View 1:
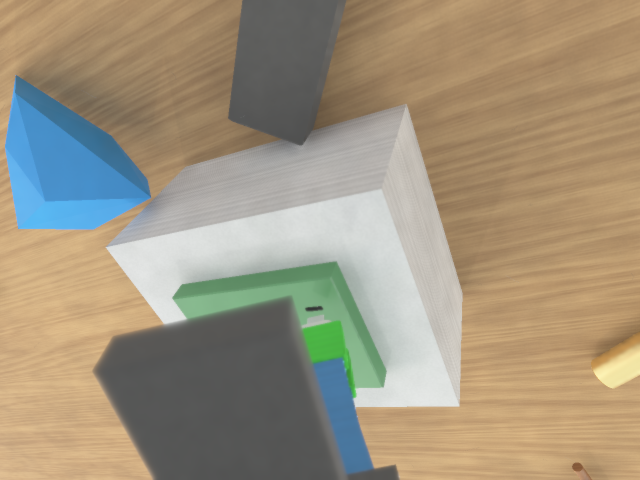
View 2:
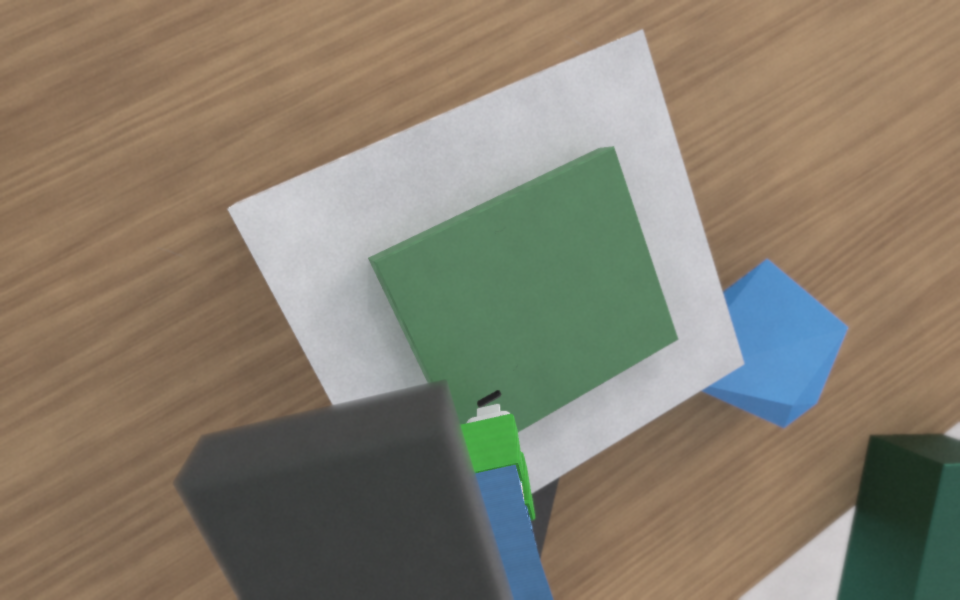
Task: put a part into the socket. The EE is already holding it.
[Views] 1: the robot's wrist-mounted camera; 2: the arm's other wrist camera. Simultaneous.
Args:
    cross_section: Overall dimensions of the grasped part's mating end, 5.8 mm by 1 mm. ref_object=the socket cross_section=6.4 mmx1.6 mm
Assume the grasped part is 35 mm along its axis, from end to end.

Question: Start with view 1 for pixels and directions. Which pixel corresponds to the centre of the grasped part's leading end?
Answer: [315, 317]

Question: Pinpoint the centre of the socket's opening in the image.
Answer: [314, 308]

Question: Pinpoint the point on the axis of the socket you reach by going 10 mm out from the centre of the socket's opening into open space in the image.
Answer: [306, 330]

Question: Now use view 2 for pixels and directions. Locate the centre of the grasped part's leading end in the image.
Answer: [488, 407]

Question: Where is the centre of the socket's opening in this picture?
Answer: [489, 398]

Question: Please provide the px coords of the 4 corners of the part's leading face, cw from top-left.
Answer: [476, 408], [499, 403], [499, 406], [477, 411]

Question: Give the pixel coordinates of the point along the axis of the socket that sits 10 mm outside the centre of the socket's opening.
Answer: [503, 411]

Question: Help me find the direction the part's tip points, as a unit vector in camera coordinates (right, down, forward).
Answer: [-0.04, -0.41, 0.91]

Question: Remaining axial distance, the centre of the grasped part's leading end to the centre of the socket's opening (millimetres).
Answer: 4 mm

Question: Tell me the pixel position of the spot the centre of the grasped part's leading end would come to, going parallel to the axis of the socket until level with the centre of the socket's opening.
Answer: [482, 402]

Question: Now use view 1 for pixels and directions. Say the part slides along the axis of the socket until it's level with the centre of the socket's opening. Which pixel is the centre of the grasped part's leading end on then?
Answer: [319, 308]

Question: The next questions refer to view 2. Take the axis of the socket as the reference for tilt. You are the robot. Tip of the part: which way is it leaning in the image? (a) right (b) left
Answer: a

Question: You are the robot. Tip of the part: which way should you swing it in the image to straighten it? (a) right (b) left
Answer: b

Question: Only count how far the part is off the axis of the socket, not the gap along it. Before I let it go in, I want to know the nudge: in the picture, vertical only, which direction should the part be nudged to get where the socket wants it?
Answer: Up

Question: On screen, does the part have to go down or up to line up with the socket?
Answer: Up

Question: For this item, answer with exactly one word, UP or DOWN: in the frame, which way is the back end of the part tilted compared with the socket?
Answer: DOWN

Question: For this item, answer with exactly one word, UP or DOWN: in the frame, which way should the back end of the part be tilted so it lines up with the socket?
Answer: UP

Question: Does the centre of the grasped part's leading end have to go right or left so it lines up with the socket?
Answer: Right

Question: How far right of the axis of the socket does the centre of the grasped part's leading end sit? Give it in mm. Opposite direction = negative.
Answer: -2

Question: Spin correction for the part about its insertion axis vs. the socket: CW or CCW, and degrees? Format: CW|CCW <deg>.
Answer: CCW 7

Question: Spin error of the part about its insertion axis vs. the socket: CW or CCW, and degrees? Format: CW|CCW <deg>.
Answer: CW 7

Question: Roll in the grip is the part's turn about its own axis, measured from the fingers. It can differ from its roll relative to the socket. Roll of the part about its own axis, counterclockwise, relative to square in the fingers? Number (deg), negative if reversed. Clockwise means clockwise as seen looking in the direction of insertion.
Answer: 0
